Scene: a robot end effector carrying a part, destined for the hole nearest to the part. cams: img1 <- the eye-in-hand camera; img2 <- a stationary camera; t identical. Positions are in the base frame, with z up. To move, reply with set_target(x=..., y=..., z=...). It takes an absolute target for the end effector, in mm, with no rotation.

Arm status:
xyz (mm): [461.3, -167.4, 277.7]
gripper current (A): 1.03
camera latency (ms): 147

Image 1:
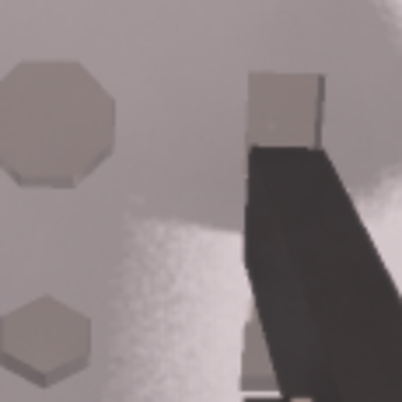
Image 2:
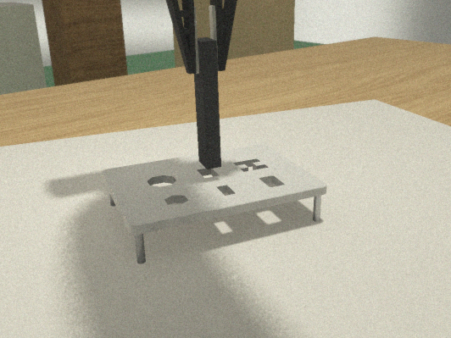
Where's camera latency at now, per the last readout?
147 ms
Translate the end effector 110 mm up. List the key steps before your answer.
Now at [461.3, -167.4, 277.7]
Move by [0.0, 0.0, 110.0]
x: 461.3 + 0.0 = 461.3
y: -167.4 + 0.0 = -167.4
z: 277.7 + 110.0 = 387.7
Answer: set_target(x=461.3, y=-167.4, z=387.7)
